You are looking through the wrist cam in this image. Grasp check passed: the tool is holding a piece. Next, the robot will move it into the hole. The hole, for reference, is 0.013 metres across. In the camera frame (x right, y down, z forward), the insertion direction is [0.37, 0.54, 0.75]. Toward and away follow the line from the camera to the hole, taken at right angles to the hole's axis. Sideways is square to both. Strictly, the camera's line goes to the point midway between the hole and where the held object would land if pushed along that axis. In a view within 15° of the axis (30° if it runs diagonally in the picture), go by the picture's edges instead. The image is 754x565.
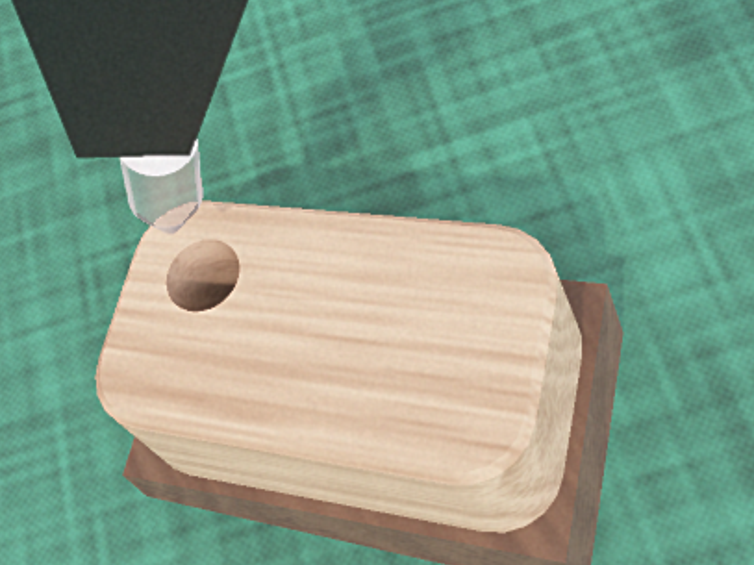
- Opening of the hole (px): [202, 275]
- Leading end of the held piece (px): [170, 226]
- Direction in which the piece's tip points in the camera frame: [0.05, 0.57, 0.82]
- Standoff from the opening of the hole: 16.7 mm
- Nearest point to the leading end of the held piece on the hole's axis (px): [161, 227]
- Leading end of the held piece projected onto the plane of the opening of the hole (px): [210, 274]
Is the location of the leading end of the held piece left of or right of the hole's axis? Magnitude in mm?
1.1 mm right
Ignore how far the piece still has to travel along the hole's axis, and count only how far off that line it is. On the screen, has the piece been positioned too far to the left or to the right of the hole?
It has been positioned too far to the right.
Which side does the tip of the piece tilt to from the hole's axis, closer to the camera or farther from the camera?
Farther
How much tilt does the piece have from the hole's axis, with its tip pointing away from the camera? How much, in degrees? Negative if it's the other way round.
+13
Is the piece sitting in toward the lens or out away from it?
in
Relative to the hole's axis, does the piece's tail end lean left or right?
Right
